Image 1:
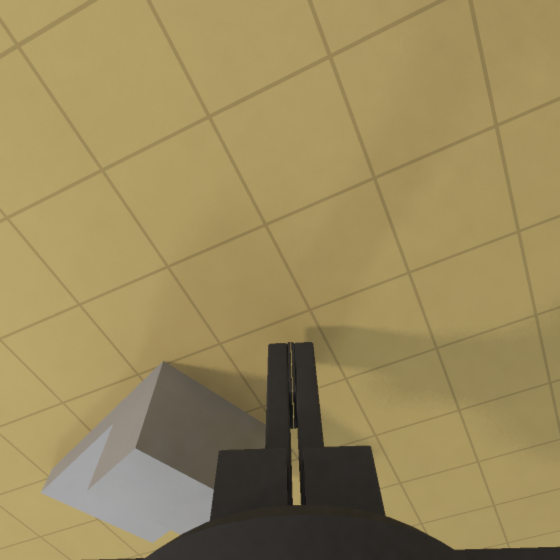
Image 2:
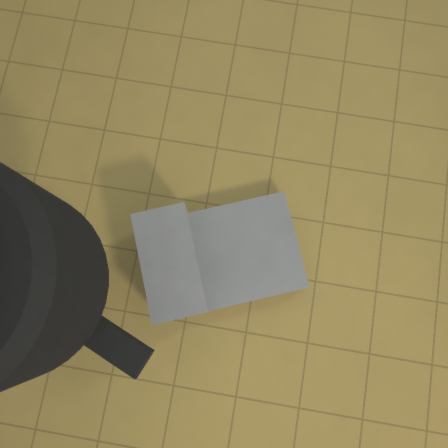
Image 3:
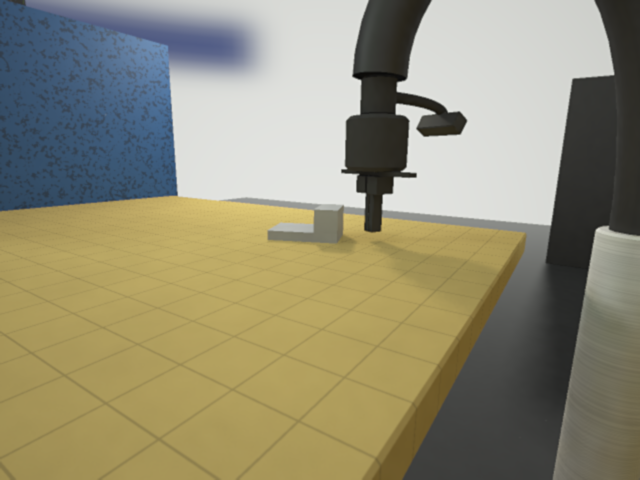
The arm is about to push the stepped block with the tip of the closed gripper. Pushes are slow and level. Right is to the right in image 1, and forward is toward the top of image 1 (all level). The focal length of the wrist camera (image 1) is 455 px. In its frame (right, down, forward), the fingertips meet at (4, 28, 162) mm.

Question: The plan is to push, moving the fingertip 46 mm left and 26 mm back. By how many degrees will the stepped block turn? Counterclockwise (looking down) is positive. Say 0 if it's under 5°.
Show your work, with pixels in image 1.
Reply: The push goes from (291, 359) to (169, 411).
In image 1, it goes mostly left.
The center of mass is at (170, 465). Projected to the push's height, it's at (172, 458).
The push's line passes above the center of mass.
Pushing left, above the center of mass, turns it counterclockwise.
Answer: 18

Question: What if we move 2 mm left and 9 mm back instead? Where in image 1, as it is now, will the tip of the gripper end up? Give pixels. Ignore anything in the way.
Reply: (285, 378)

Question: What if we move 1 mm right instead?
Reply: (293, 359)
